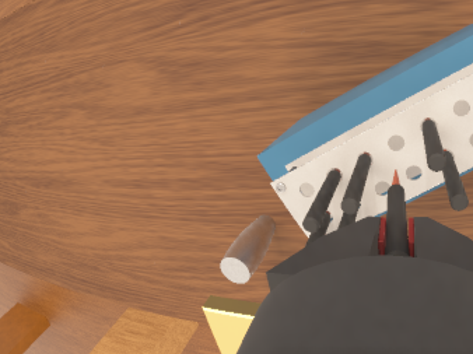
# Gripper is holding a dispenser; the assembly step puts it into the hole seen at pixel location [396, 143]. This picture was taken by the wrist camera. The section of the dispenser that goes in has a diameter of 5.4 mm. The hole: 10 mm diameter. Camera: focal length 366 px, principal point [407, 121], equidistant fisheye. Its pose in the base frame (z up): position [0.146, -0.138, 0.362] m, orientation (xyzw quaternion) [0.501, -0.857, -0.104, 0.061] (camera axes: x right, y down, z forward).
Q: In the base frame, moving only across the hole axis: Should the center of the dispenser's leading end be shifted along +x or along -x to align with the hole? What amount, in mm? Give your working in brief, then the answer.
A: Move right ≈ -1.1 mm, along [-0.57, -0.82, 0.00]
Move to the far side ≈ -11.7 mm, along [-0.82, 0.57, 0.00]
x: -1.1 × -0.57 + -11.7 × -0.82 = 10.2 mm
So: +x, 10.2 mm
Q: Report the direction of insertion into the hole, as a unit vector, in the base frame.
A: [0.00, 0.00, -1.00]
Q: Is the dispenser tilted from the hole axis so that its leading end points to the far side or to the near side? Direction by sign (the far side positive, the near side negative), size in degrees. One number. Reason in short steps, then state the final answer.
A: If it were straight, the dispenser would be seen about 21° from end-on
It's seen about 19° from end-on
Its tail end leans 21 - 19 = 2° to the near side, so its leading end points to the far side
So: 2
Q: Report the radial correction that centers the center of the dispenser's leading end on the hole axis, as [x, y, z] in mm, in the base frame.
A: [10.2, -5.7, 0.0]
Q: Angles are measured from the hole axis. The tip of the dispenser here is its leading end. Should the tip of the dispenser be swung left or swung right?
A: It should be swung right.
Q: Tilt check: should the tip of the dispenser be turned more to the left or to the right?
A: right
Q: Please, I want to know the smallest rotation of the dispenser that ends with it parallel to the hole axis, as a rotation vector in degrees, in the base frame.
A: [-3, -1, 0]
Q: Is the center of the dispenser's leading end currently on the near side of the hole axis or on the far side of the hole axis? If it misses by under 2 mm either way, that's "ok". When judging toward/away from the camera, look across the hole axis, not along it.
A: far side
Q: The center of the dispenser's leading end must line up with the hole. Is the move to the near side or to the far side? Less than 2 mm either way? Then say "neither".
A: near side
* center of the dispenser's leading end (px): [395, 170]
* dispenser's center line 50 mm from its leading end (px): [396, 207]
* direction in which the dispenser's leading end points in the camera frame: [-0.03, -0.19, 0.98]
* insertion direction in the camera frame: [0.00, -0.24, 0.97]
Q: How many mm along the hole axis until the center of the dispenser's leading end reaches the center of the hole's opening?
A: Can't tell exactly from this far: about 3 to 26 mm. A closer look would settle it.
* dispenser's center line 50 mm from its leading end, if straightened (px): [392, 212]
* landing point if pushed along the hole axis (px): [396, 162]
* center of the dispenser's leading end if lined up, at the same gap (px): [395, 150]
